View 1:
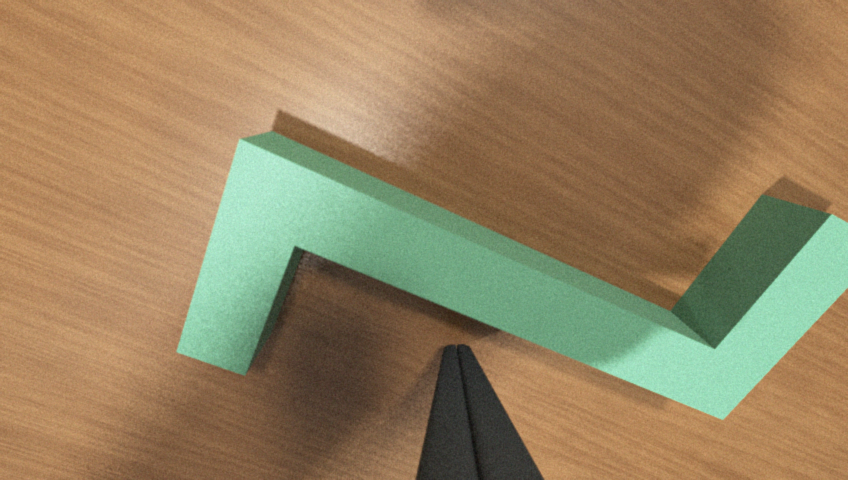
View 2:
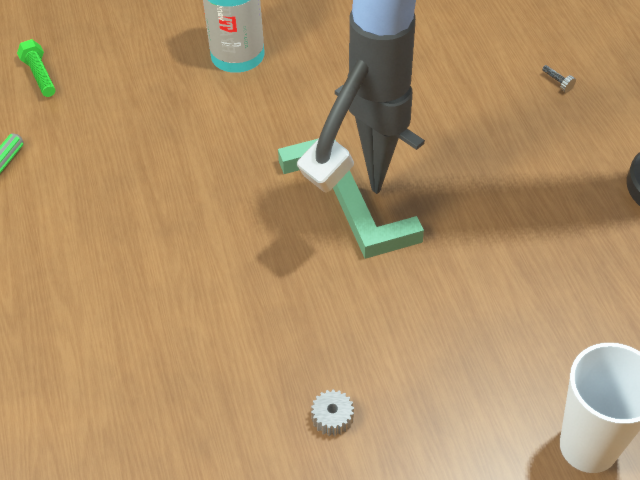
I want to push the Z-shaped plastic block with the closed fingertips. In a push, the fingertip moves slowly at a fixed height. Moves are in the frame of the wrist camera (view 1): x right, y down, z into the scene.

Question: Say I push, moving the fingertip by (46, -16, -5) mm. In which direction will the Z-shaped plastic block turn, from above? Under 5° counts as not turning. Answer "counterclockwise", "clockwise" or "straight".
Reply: counterclockwise
